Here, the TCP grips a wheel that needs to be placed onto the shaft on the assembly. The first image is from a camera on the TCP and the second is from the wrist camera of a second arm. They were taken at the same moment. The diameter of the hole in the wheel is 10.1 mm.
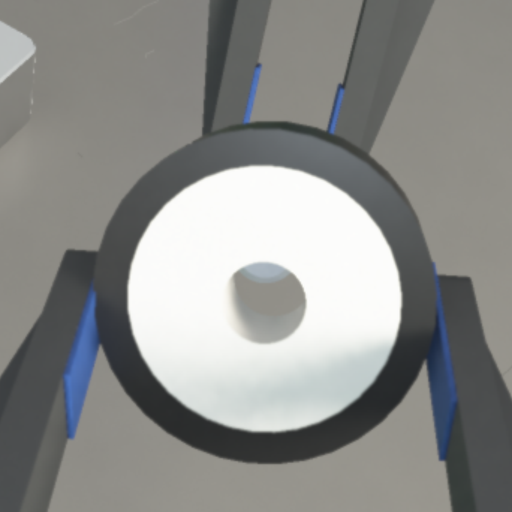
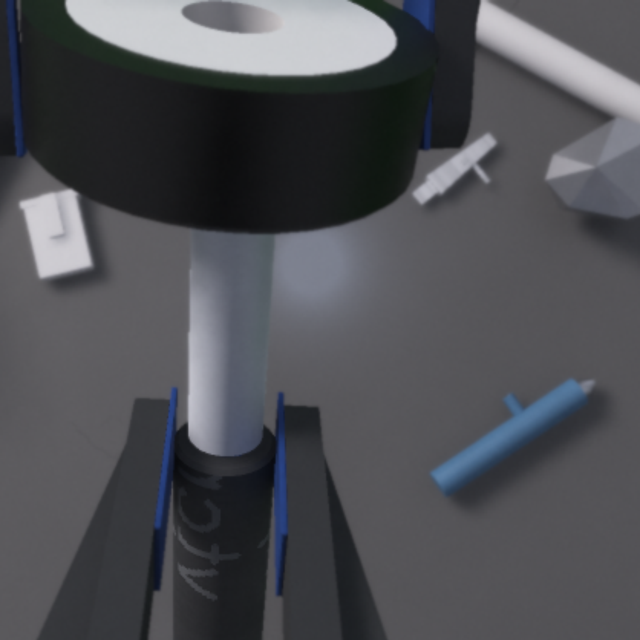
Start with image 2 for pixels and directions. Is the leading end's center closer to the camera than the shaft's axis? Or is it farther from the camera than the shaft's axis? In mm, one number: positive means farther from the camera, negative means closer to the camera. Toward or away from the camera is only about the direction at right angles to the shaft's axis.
2.7

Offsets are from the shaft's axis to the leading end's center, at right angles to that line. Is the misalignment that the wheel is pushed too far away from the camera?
Yes

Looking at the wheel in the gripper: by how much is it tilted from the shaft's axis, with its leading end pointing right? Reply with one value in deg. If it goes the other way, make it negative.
-4

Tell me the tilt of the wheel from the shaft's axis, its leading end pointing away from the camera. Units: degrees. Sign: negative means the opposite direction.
0
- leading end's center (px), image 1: [272, 278]
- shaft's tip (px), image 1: [265, 251]
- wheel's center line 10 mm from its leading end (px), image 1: [266, 296]
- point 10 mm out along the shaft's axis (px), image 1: [263, 267]
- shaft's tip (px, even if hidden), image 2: [234, 186]
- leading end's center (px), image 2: [220, 147]
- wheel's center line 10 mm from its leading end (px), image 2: [229, 51]
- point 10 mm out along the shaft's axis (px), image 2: [238, 91]
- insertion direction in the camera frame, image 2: [-0.05, 0.79, 0.61]
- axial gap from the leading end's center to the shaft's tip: 3.0 mm
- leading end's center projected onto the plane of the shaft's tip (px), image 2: [219, 174]
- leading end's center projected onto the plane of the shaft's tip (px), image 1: [273, 273]

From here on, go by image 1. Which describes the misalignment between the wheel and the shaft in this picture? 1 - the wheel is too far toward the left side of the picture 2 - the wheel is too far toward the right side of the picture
2

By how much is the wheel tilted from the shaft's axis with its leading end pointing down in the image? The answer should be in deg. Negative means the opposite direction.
0

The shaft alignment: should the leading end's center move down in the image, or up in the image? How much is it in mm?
3.0 mm up

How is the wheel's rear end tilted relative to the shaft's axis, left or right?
left
